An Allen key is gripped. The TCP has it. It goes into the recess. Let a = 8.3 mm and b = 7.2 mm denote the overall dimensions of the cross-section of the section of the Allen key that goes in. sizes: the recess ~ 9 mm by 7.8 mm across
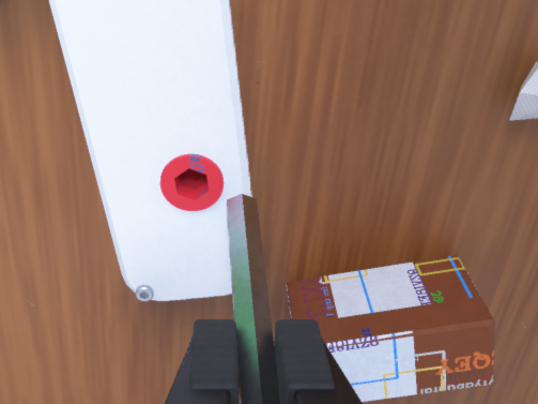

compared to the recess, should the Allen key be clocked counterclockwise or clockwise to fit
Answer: counterclockwise

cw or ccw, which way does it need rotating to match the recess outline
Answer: ccw

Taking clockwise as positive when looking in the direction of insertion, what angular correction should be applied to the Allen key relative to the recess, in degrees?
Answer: -7°

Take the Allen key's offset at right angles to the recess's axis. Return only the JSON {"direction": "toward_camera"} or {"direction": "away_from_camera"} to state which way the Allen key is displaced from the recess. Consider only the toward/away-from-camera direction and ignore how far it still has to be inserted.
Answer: {"direction": "away_from_camera"}

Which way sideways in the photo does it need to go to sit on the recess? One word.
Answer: left

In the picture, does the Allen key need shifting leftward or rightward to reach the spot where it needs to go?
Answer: It needs shifting leftward.

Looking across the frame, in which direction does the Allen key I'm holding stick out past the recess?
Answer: To the right.

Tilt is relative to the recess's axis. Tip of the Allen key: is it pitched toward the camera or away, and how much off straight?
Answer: Toward, 18°

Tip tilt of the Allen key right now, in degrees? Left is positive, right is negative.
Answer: +3°

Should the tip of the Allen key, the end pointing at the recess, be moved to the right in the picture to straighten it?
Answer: Yes
